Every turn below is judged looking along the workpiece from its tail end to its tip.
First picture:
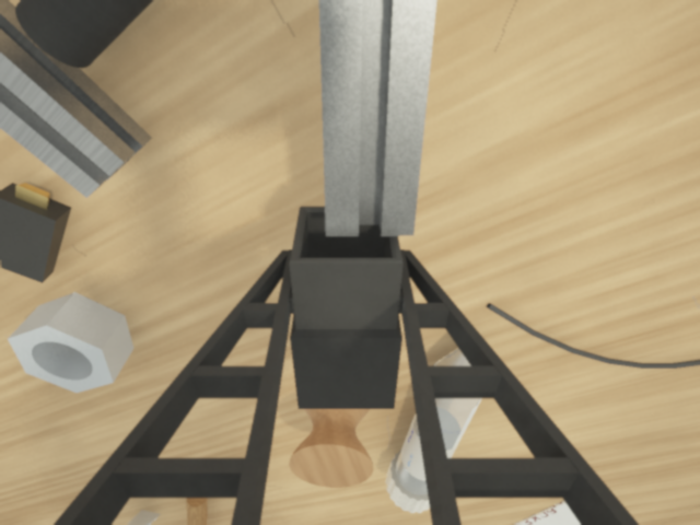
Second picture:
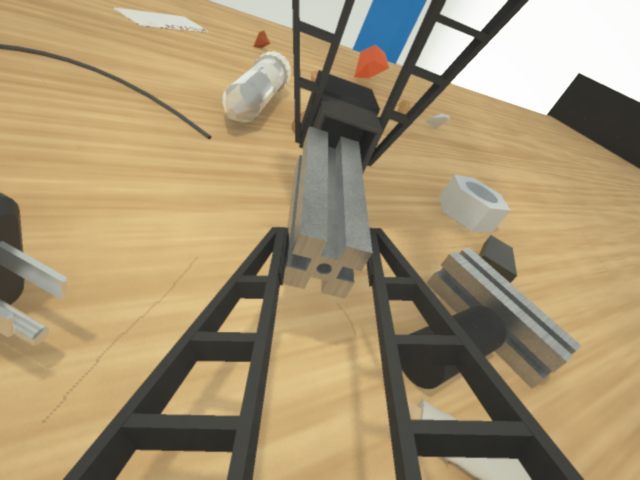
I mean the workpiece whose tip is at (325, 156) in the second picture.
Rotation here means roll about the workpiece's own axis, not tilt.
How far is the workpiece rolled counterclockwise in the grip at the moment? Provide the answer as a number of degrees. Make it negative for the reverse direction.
-19
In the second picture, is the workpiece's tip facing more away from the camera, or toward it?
Away
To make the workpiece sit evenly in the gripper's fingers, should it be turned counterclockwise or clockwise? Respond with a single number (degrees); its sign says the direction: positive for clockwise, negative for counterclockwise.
-19
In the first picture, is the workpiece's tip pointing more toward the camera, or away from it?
Away
